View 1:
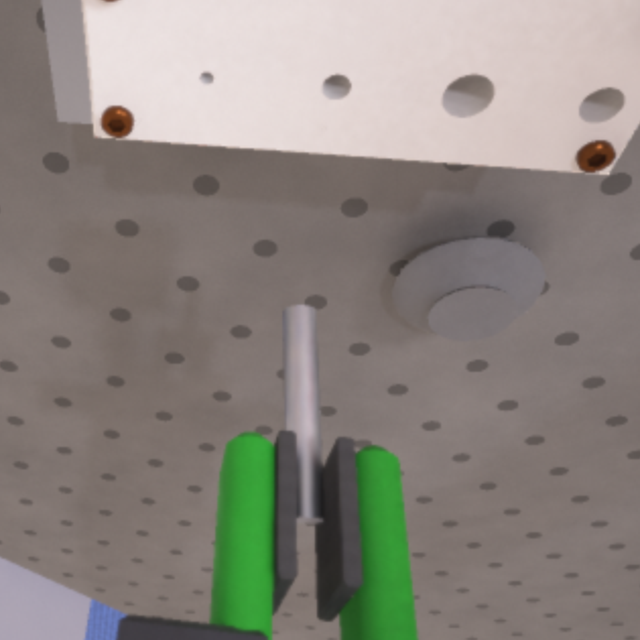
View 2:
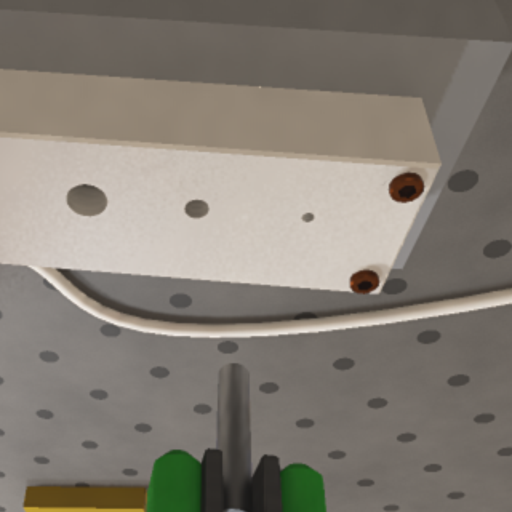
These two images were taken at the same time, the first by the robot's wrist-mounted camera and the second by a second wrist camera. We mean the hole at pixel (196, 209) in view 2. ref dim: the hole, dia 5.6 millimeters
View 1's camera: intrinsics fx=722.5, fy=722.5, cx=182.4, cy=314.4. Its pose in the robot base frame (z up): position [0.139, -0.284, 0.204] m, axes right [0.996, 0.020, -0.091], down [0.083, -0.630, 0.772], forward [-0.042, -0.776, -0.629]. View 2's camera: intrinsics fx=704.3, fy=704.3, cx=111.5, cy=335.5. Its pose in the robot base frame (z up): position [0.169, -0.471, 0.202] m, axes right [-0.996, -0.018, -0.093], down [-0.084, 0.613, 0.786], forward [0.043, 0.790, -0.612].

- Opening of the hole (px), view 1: (336, 87)
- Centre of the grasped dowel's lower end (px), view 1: (299, 312)
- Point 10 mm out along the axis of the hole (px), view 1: (338, 118)
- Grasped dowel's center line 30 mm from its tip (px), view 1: (305, 507)
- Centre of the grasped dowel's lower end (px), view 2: (233, 375)
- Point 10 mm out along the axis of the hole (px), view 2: (195, 240)
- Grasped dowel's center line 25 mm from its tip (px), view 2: (233, 484)
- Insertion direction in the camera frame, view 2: [0.09, -0.79, 0.61]
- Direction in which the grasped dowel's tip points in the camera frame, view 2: [0.14, -0.59, 0.79]
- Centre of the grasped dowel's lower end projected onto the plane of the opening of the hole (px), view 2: (230, 184)
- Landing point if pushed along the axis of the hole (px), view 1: (296, 118)

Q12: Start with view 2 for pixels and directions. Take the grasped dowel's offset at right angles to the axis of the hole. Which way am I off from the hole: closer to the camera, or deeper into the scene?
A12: Closer to the camera.

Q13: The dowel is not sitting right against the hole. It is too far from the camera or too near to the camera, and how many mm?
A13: Too near to the camera, by 6.8 mm.

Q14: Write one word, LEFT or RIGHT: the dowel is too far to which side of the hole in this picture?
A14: RIGHT

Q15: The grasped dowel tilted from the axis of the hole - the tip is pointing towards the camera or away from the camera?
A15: Away

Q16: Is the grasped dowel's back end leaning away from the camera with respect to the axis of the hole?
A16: No

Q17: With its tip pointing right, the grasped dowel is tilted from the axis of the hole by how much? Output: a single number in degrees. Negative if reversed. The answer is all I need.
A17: 1

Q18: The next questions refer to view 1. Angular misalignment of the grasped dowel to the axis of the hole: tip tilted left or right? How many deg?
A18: 0°
